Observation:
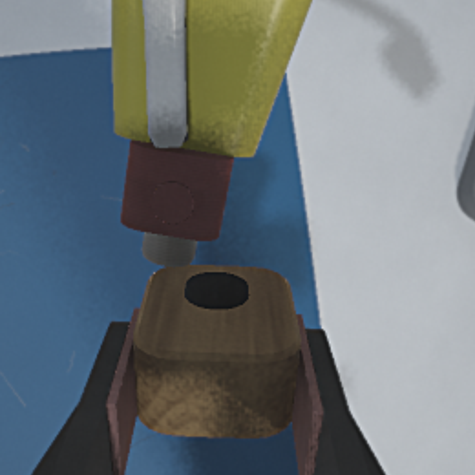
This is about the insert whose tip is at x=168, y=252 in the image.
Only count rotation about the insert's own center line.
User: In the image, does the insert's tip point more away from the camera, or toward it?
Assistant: away
